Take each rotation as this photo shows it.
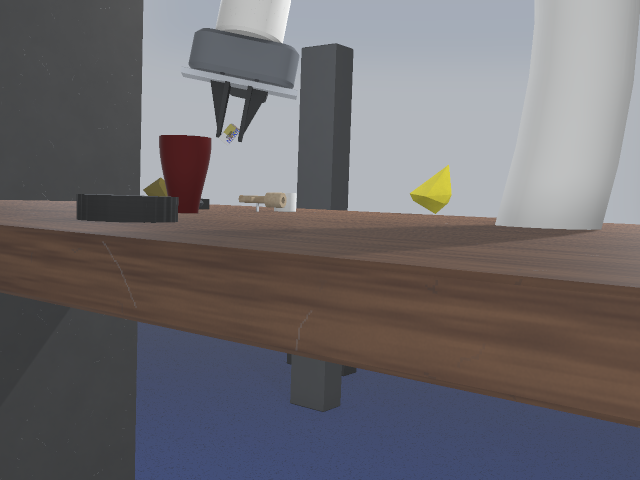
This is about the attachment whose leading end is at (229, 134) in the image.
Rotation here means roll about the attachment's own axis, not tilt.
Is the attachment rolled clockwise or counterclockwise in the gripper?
clockwise

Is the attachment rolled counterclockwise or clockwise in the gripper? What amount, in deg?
clockwise, 29°
